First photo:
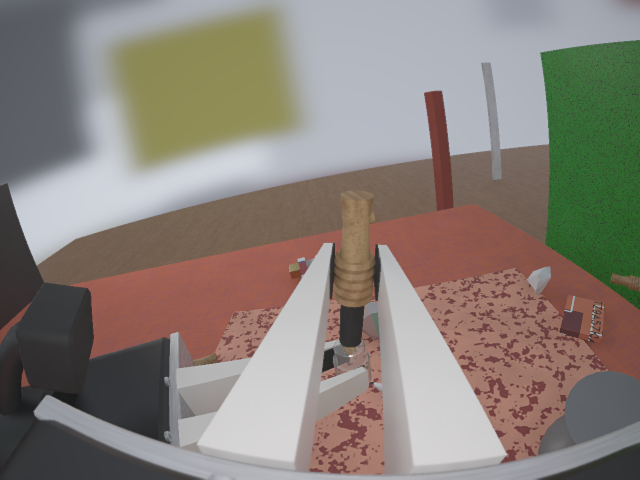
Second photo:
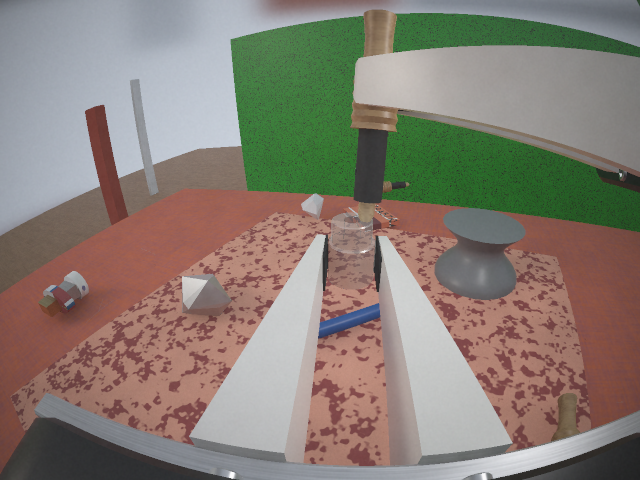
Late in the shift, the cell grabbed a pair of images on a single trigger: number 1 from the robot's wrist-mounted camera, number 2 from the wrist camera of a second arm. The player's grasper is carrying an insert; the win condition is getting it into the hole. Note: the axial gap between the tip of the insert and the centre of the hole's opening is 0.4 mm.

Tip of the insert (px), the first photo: [349, 351]
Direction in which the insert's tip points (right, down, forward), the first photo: [0.01, 0.91, 0.42]
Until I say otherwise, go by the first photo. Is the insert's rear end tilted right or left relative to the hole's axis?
Right
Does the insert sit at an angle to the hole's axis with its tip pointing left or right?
Left
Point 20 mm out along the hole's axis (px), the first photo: [343, 311]
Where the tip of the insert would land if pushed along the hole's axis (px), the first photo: [349, 352]
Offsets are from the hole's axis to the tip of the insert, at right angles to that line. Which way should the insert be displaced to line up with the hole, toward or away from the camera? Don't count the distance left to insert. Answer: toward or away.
away
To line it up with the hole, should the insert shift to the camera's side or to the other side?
the other side
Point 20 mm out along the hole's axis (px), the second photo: [353, 164]
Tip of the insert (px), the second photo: [365, 220]
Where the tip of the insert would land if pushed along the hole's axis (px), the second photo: [365, 222]
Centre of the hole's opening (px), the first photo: [348, 345]
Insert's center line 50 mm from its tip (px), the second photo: [377, 74]
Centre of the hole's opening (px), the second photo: [352, 219]
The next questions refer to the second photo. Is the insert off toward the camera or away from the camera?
toward the camera
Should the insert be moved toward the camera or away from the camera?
away from the camera
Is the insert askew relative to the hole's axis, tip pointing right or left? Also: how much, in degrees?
Left, 3 degrees
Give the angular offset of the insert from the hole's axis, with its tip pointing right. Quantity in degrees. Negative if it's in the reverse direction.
-3
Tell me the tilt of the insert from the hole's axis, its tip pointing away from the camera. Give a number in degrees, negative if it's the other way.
-9
